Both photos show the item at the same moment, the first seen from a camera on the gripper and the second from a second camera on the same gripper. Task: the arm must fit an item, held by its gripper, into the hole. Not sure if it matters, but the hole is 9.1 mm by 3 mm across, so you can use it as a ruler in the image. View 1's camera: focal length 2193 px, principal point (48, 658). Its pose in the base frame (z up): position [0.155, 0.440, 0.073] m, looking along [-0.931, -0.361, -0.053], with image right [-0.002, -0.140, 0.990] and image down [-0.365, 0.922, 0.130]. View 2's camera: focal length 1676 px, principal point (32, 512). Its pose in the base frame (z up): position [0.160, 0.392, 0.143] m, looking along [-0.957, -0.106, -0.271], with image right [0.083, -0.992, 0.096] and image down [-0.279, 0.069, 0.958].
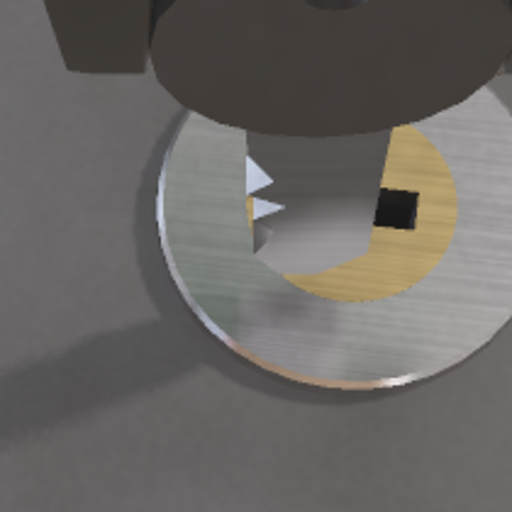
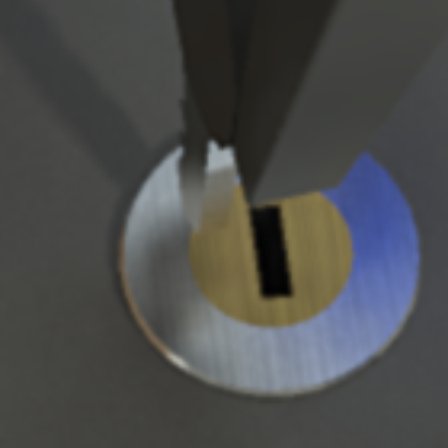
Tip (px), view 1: (297, 256)
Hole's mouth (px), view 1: (351, 204)
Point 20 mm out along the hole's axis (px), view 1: (388, 59)
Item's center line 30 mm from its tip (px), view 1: (329, 14)
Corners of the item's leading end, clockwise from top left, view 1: (278, 238), (316, 238), (317, 273), (278, 274)
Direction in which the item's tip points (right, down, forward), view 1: [0.05, 0.26, 0.96]
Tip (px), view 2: (198, 204)
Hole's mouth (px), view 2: (270, 251)
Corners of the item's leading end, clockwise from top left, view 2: (180, 194), (208, 188), (216, 213), (187, 220)
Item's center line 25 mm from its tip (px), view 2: (218, 43)
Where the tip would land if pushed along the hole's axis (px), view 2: (196, 224)
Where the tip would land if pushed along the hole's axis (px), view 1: (292, 281)

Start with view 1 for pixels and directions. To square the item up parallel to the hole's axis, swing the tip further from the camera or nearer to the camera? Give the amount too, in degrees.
Further, 1°

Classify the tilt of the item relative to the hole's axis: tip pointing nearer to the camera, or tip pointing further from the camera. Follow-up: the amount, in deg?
Nearer, 1°

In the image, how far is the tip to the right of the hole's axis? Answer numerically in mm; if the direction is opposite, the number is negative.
-2.8

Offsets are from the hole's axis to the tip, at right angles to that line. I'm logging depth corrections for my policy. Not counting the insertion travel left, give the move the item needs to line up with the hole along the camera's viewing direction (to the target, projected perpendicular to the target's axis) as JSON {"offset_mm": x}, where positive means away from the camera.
{"offset_mm": 6.6}

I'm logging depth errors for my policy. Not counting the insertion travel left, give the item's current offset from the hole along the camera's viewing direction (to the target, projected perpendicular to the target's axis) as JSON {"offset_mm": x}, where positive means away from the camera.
{"offset_mm": -6.6}

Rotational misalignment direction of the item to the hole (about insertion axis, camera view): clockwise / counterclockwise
counterclockwise

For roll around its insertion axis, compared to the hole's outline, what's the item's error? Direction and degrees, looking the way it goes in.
Counterclockwise 7°

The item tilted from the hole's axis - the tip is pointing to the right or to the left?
Right

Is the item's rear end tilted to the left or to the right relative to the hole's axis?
Left
